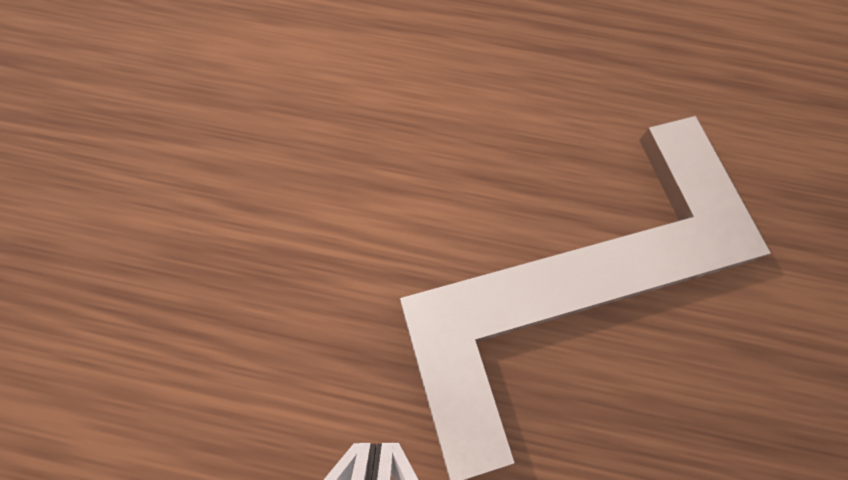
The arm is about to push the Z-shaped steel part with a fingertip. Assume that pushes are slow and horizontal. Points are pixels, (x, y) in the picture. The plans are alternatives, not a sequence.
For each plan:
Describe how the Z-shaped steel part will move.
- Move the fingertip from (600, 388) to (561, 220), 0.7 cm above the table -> It slides, and turns clockwise by about 20° (seen from above).
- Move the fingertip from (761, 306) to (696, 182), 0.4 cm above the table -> It slides, and turns counterclockwise by about 20° (seen from above).
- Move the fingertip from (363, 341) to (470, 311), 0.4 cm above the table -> It slides along with almost no turn.
